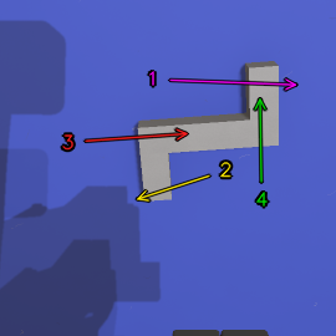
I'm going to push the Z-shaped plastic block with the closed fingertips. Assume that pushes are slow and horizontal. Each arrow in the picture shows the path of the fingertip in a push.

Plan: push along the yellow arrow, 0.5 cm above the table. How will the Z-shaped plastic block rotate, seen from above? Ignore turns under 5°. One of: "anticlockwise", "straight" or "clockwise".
clockwise
